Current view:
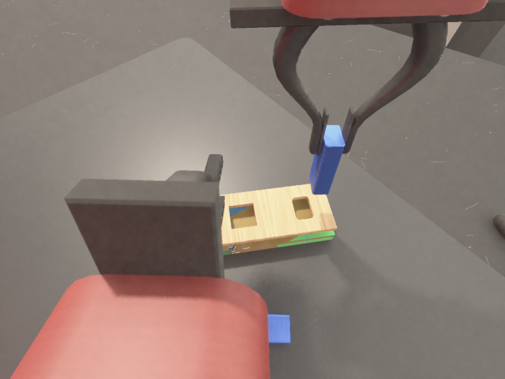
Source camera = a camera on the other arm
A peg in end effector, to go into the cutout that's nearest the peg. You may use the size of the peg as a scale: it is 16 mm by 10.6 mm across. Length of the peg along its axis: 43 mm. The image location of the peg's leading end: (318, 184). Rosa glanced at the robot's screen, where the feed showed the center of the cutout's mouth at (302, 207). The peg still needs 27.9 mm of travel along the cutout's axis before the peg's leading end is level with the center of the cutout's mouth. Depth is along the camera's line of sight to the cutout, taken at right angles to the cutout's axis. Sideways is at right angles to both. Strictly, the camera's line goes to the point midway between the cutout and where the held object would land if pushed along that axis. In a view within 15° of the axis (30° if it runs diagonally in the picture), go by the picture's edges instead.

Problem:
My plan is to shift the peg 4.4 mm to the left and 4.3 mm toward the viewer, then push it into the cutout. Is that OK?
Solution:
Not yet. Tilt the peg's top 4° to the right and 4° toward the viewer, pivoting on its lower end. Twist it 8° anticlockwise, as seen from its top. Then make that move, and slide it straight in.
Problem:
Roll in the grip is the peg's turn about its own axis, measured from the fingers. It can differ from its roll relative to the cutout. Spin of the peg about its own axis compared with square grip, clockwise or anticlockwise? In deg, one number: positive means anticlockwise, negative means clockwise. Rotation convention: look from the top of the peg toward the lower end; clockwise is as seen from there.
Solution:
0
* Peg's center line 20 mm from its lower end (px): (324, 164)
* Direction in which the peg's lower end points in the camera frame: [0.02, 0.59, 0.81]
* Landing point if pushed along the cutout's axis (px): (310, 205)
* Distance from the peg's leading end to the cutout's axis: 6.2 mm
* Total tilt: 6°
